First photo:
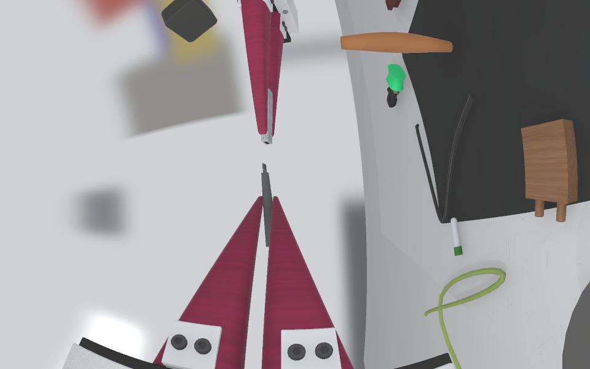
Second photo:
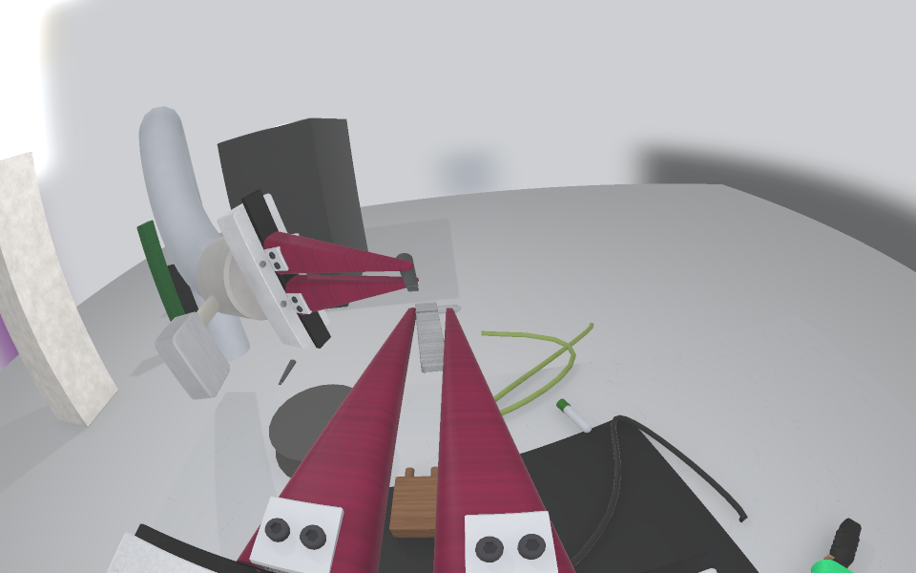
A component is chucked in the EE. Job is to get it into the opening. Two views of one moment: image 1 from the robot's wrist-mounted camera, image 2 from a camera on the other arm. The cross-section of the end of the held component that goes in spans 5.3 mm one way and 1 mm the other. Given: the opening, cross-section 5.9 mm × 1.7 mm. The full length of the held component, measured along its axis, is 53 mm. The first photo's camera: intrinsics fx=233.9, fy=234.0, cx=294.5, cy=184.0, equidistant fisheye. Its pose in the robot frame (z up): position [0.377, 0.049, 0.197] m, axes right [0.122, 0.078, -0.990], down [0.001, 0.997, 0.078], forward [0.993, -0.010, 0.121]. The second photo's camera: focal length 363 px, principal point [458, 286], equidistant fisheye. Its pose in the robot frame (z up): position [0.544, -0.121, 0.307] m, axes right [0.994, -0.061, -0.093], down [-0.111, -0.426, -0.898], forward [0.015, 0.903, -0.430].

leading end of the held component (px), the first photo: [264, 164]
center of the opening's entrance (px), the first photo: [266, 142]
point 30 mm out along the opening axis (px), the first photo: [266, 186]
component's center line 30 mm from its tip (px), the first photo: [268, 209]
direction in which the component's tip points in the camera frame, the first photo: [-0.12, -0.98, 0.18]
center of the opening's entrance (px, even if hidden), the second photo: [425, 307]
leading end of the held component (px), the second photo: [413, 290]
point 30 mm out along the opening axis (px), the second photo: [421, 276]
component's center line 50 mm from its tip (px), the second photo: [404, 260]
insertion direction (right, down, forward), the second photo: [0.15, 0.46, -0.87]
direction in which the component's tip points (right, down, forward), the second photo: [0.22, 0.34, -0.91]
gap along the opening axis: 16 mm
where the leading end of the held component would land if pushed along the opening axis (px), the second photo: [414, 307]
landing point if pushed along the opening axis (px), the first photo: [264, 141]
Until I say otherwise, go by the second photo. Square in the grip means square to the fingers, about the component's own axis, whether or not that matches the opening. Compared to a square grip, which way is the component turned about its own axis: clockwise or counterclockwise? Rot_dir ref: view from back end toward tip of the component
counterclockwise
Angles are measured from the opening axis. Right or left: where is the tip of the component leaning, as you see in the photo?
right
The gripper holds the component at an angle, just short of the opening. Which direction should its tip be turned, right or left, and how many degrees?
Left, 5 degrees
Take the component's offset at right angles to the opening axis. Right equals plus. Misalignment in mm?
-5 mm
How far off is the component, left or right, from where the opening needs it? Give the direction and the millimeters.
5 mm left
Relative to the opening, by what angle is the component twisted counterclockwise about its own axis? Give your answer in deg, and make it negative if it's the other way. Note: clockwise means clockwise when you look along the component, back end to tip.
2
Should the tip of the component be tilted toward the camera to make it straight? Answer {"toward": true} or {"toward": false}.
{"toward": false}
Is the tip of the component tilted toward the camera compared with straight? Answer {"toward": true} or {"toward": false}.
{"toward": true}
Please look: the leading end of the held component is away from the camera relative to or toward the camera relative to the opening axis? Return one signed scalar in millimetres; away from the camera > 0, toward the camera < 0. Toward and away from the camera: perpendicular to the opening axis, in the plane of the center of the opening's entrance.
0
